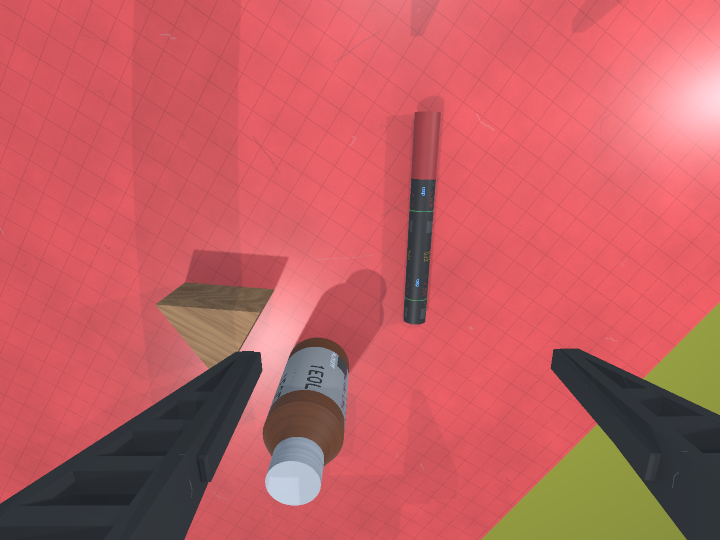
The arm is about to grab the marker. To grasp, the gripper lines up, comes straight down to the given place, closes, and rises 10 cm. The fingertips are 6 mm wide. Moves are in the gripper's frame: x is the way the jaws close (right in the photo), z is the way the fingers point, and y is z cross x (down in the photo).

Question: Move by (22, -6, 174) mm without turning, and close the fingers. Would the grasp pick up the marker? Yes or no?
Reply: Yes

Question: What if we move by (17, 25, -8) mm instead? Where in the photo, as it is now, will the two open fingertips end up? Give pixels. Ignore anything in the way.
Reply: (327, 459) and (620, 458)

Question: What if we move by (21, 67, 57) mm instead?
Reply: (352, 428) and (522, 427)

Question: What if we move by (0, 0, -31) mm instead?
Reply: (221, 444) and (625, 442)

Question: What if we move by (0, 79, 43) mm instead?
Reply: (303, 474) and (482, 474)

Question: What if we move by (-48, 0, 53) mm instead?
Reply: (175, 293) and (367, 290)

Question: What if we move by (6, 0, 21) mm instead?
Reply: (296, 327) and (539, 324)
